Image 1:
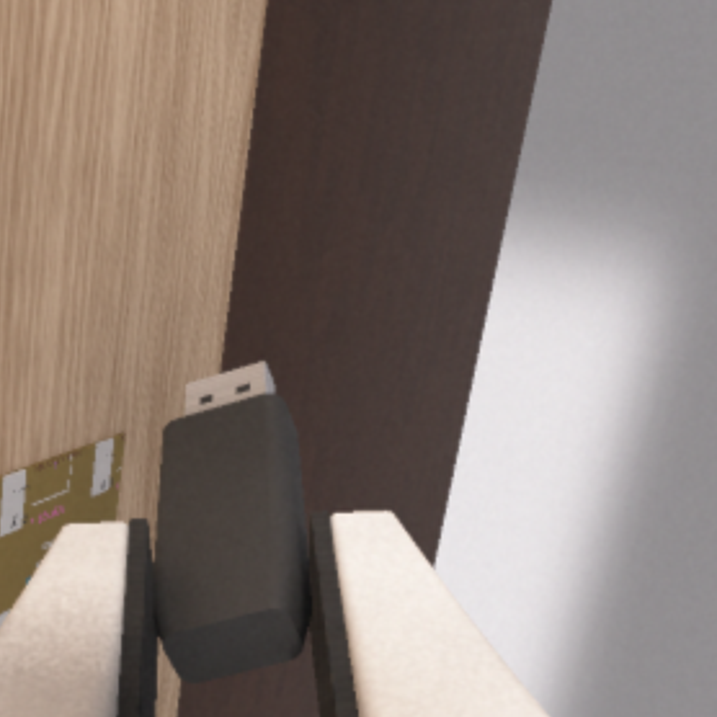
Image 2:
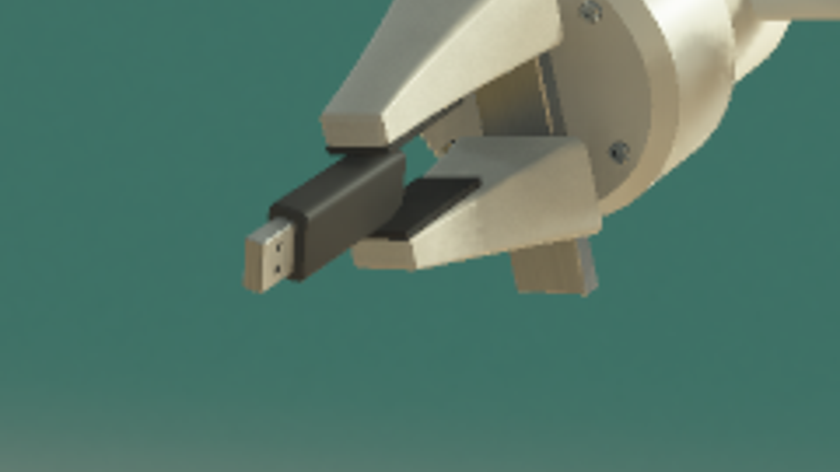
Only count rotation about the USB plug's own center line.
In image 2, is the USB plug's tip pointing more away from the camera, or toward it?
toward
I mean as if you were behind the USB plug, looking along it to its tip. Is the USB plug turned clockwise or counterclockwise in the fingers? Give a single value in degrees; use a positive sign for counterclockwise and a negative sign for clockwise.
18
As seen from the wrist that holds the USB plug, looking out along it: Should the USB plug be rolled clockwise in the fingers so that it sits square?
yes
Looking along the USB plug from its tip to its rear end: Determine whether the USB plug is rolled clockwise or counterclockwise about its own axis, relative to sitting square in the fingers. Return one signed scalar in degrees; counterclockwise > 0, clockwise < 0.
-18
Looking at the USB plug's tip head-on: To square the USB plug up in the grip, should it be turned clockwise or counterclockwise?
counterclockwise
